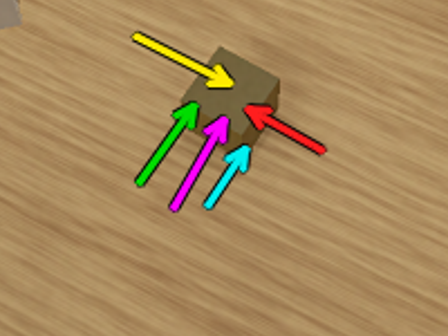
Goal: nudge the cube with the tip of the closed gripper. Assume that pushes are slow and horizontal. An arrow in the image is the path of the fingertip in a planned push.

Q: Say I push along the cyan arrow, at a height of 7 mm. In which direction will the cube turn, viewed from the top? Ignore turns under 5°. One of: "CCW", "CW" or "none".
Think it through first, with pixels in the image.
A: The push goes from (208, 205) to (245, 149).
In the image, it goes mostly up.
The center of mass is at (231, 104). Projected to the push's height, it's at (232, 111).
The push's line passes right of the center of mass.
Pushing up, right of the center of mass, turns it counterclockwise.
Answer: CCW
